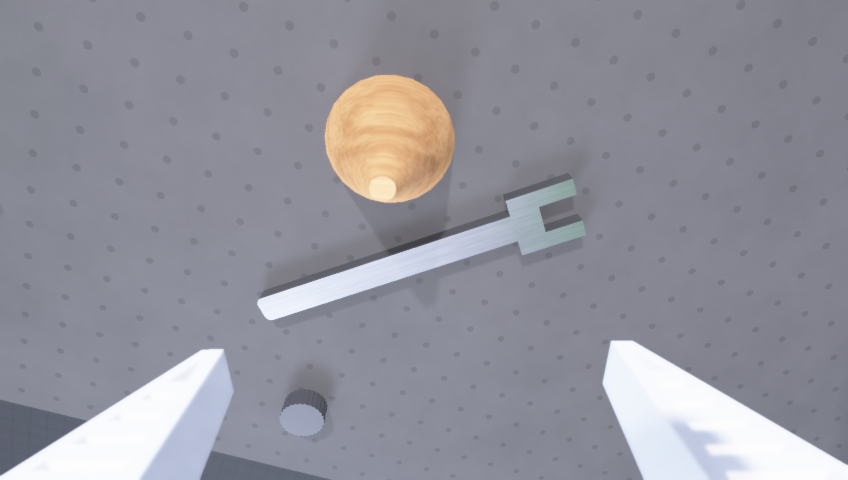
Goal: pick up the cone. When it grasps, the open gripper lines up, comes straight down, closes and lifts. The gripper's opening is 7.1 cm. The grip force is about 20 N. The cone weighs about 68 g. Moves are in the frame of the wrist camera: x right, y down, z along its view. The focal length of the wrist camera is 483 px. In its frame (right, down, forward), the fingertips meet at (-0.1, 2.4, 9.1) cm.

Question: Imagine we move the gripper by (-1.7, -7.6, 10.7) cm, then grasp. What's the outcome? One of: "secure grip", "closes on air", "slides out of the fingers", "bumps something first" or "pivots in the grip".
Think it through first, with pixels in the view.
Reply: Open fingertips: (292, 112) and (466, 110)
Their height above the table: 6.0 cm
Way in: clear.
Between the pads: nothing. They close 1.3 cm to the side of it.
Answer: closes on air

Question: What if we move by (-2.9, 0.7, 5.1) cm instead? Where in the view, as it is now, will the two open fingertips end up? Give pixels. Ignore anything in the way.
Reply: (200, 347) and (443, 342)

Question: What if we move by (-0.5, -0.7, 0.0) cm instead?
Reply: (202, 335) and (581, 327)
